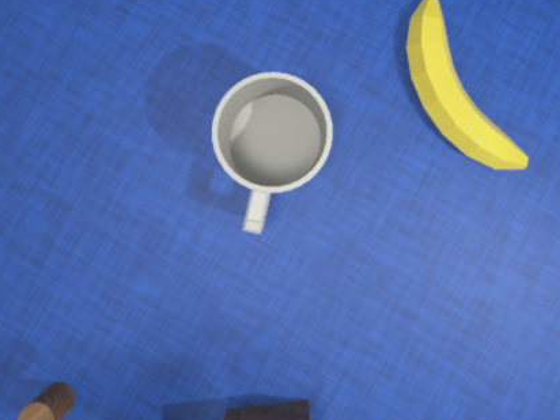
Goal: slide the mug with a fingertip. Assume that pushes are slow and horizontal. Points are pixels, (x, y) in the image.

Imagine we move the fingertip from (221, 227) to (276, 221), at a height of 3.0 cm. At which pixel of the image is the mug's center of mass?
(272, 144)

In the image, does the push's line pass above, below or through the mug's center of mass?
Below it

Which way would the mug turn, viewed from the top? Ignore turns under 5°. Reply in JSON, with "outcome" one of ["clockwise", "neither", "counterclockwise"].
{"outcome": "counterclockwise"}
